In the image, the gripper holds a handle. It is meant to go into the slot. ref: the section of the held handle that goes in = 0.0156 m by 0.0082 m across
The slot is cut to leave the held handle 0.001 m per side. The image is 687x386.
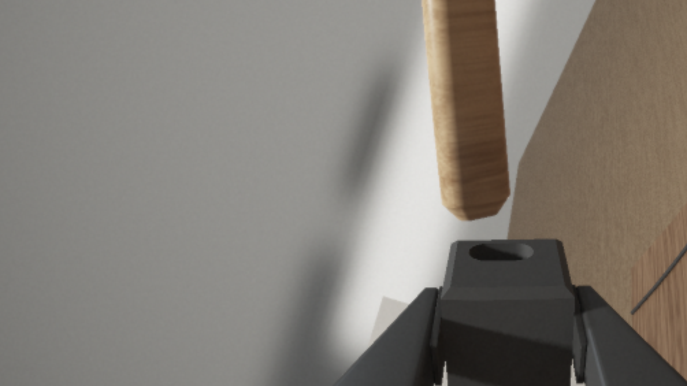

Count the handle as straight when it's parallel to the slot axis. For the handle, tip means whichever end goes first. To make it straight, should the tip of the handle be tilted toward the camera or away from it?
The tip should be tilted 2.8° away from the camera.

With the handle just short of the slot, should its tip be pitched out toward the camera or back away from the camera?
Back away from the camera

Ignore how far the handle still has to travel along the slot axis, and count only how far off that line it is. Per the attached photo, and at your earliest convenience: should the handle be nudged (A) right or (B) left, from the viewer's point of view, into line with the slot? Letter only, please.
A

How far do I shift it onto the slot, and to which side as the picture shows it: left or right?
5 mm to the right

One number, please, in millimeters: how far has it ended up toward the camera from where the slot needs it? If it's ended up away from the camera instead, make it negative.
+22 mm

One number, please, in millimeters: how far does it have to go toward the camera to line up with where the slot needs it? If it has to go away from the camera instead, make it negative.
-22 mm

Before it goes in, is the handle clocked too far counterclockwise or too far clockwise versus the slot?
counterclockwise

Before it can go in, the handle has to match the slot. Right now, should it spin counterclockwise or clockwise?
clockwise

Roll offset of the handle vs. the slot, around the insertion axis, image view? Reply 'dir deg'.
ccw 24.1

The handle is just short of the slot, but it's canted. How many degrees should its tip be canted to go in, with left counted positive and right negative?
+3.5°
